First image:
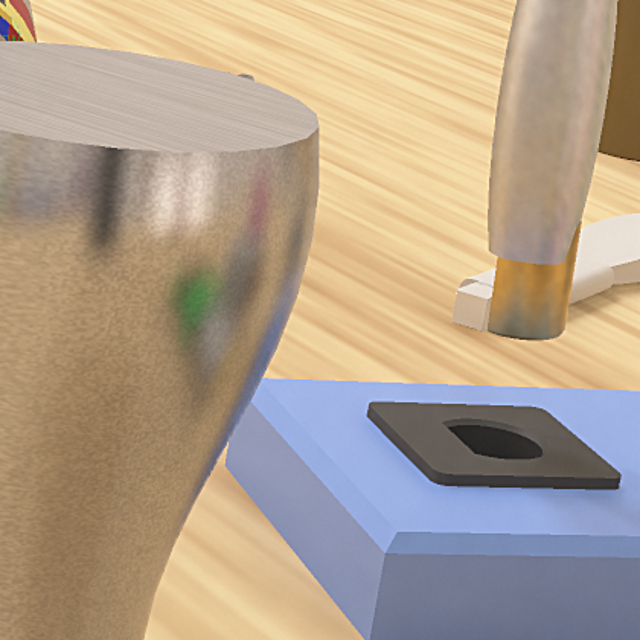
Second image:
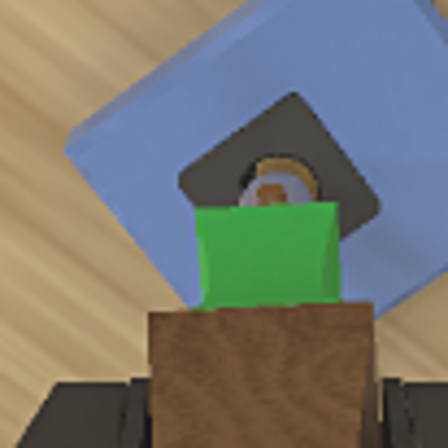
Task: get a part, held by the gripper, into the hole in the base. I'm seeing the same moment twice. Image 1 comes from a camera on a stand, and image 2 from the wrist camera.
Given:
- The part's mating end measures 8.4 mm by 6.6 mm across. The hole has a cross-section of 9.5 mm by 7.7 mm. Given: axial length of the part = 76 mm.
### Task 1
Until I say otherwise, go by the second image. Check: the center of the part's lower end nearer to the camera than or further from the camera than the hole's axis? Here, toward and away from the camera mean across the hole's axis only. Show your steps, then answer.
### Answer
The second image: tip at (279, 190), hole at (279, 194)
The first image: tip at (518, 326), hole at (492, 438)
Let g be the gap along the axis, d the offset away from the second image's camera, and s the offset to the right in the second image
s ≈ 0.0 mm
In the second image it looks -0.5 mm out along the axis: 0.33 g + 0.94 d = -0.5
In the first image it looks 10.7 mm out along the axis: 0.95 g - 0.32 d - 0.03 s = 10.7
Solving: g = 9.9 mm, d = -4.0 mm
Final answer: nearer
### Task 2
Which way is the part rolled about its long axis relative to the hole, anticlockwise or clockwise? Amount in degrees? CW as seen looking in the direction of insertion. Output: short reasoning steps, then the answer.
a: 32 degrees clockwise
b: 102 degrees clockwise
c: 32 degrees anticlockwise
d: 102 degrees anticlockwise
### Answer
Across its tip, its midline runs from (252, 192) to (306, 189)
Matched to the hole, that would run from (257, 206) to (301, 175)
So it's rolled about 32° clockwise
Final answer: a
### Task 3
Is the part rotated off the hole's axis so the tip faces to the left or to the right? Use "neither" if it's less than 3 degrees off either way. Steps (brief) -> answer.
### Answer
Tip at (279, 190)
50 mm back along its center line: (271, 403)
If it were straight, that would be at (291, 387)
The difference has a component of 20.9 px to the left
At about 11.92 px/mm, that's 20.9 / 11.92 = 1.8 mm
Its rear end leans asin(1.8 / 50) = 2° that way, so its tip points to the right
Final answer: neither
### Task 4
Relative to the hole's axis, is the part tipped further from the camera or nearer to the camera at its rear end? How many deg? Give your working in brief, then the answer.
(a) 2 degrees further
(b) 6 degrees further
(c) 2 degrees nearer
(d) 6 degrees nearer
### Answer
If it were straight, the part would be seen about 19° from end-on
It's seen about 21° from end-on
Its rear end leans 21 - 19 = 2° further from the camera, so its tip points nearer to the camera
Final answer: a
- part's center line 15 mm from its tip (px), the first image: (542, 169)
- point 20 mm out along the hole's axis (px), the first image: (531, 231)
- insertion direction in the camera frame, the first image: [-0.11, 0.94, 0.33]
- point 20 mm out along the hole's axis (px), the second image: (283, 256)
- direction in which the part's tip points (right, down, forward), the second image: [0.03, -0.28, 0.96]
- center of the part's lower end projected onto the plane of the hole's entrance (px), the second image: (277, 163)
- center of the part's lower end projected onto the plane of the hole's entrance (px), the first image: (499, 426)
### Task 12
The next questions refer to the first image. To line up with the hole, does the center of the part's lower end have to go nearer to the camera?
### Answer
yes
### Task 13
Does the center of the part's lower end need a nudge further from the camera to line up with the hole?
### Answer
no
